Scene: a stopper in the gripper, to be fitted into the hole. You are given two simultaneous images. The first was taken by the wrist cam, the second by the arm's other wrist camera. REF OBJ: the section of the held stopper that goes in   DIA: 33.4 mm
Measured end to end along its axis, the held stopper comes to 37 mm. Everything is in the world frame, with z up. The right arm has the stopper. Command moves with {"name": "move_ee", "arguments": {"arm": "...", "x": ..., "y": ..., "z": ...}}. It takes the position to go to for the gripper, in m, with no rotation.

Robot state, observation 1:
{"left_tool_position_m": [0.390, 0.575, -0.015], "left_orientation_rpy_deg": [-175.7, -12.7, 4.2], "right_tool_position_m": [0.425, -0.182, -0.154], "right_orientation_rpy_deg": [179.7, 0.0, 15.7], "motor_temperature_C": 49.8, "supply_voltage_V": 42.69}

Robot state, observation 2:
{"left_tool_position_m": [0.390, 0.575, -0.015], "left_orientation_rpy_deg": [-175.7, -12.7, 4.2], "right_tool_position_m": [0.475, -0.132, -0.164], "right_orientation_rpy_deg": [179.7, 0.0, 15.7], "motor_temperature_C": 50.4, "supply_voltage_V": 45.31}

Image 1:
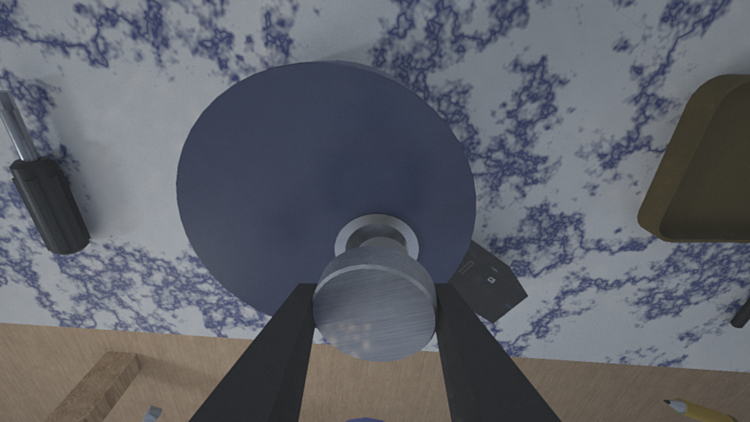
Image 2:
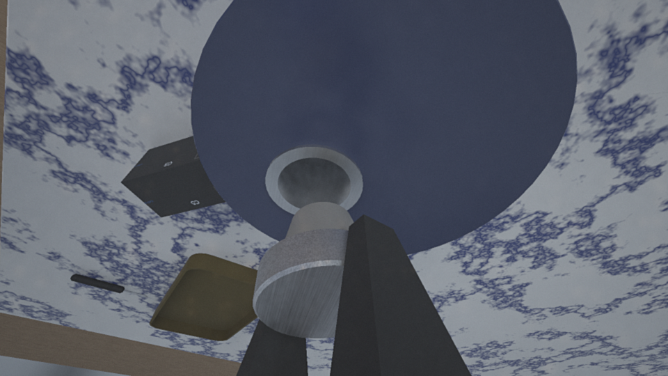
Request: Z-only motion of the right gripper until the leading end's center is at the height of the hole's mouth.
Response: {"name": "move_ee", "arguments": {"arm": "right", "x": 0.475, "y": -0.132, "z": -0.181}}
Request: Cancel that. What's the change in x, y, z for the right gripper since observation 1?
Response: [0.050, 0.050, -0.010]
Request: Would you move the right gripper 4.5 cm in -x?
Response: {"name": "move_ee", "arguments": {"arm": "right", "x": 0.430, "y": -0.132, "z": -0.164}}
